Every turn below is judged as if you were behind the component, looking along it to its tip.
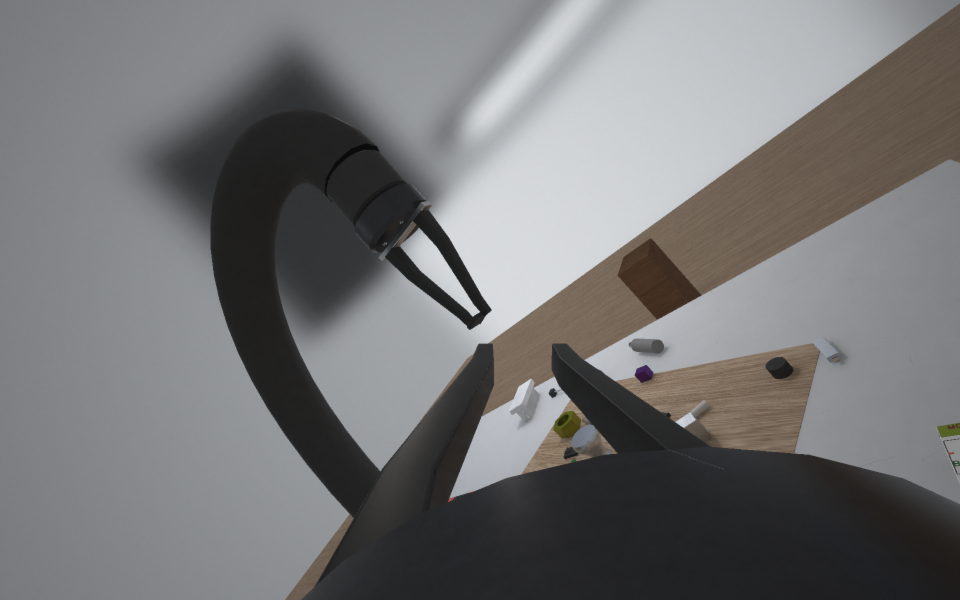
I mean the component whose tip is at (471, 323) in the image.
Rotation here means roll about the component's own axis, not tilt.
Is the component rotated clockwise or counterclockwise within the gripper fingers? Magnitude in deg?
clockwise, 14°

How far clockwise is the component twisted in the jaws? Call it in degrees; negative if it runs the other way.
14

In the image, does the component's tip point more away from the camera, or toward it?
toward
